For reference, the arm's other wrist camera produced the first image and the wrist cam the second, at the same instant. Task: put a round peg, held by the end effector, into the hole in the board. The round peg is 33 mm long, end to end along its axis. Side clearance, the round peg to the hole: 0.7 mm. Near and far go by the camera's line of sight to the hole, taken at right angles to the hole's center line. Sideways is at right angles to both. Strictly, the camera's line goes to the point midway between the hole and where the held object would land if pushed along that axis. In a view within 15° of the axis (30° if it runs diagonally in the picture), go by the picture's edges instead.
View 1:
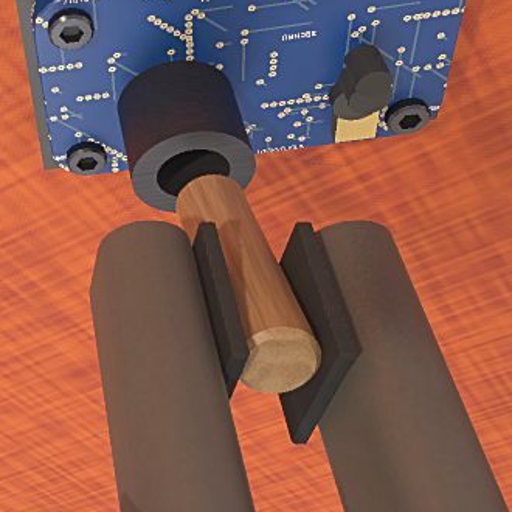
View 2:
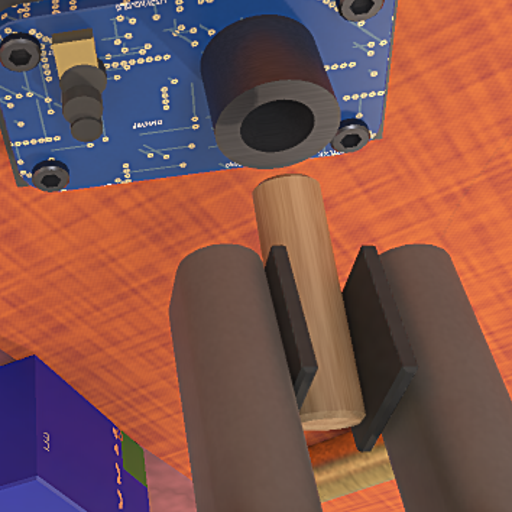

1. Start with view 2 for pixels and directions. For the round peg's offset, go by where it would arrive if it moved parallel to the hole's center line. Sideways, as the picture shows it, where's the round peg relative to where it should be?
Too far left
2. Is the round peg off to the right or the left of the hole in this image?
The left
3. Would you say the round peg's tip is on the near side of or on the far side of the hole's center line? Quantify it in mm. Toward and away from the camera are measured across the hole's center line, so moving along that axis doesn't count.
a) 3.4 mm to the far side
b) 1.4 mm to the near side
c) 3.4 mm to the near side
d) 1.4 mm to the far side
a
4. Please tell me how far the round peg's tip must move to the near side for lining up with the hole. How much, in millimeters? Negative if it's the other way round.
3.4
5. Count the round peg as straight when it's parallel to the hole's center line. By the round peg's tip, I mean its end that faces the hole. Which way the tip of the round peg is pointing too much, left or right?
It points too much to the right.
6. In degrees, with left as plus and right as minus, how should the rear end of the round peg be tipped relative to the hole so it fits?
-5.2°
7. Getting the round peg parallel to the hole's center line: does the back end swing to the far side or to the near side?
near side
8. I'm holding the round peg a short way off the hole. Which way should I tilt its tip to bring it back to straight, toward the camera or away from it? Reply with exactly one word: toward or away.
away
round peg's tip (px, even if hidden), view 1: x=208, y=200
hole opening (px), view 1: x=193, y=174
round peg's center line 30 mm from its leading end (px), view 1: x=271, y=347
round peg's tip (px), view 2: x=284, y=185
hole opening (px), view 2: x=277, y=126
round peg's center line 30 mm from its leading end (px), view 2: x=323, y=401
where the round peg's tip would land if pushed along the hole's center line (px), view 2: x=273, y=144
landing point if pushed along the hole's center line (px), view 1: x=197, y=157
